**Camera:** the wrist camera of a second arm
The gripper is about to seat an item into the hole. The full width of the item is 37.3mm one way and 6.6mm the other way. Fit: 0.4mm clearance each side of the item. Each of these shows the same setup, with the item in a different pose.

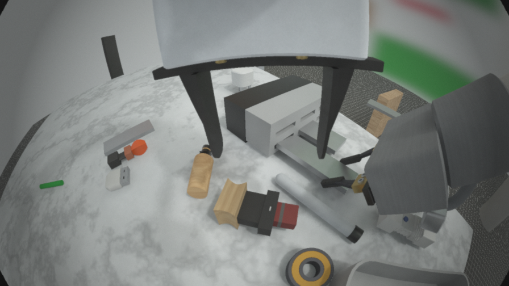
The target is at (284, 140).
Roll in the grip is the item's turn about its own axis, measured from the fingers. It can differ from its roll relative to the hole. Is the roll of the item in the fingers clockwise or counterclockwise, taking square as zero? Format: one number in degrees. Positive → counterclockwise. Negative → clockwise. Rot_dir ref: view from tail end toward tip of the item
-8
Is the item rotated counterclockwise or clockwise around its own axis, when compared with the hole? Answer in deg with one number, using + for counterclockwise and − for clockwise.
-8
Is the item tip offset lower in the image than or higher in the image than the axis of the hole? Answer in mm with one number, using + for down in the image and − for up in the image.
-1.6
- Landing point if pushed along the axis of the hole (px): (285, 140)

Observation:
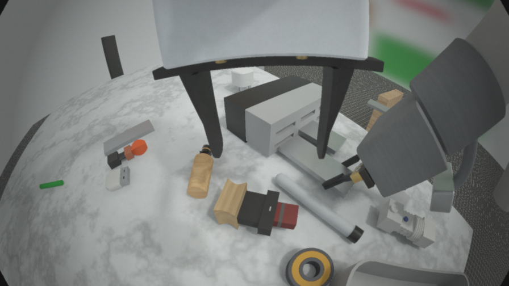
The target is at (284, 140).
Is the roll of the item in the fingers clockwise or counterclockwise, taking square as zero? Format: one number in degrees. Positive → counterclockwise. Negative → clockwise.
4
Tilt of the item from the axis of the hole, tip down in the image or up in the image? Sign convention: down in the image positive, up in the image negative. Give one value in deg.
-2
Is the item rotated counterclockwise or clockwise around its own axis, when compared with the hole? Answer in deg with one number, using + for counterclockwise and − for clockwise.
-1
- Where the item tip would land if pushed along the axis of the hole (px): (286, 141)

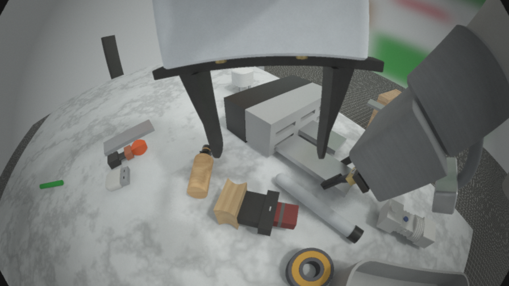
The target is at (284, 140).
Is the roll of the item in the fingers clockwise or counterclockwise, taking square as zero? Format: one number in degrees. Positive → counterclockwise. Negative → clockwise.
0
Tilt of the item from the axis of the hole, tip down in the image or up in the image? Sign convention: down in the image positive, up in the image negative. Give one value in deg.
0
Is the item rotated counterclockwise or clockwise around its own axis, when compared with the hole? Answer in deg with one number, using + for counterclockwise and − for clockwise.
0
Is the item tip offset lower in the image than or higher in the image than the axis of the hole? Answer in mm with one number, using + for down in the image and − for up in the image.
0.0
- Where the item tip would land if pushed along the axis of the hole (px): (284, 140)

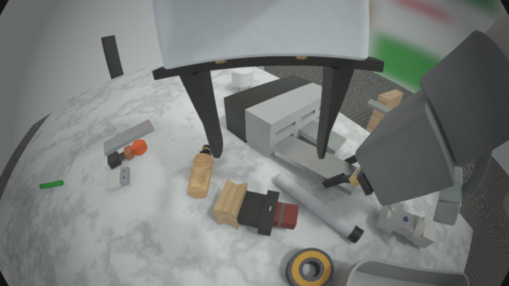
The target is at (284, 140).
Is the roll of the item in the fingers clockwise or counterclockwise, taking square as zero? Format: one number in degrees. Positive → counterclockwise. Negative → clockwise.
1
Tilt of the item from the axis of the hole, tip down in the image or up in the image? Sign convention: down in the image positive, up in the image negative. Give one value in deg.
6
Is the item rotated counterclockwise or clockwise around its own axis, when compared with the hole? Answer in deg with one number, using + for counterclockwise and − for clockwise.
0
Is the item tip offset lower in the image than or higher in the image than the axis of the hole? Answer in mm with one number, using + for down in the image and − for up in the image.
4.7
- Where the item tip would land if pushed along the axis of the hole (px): (280, 143)
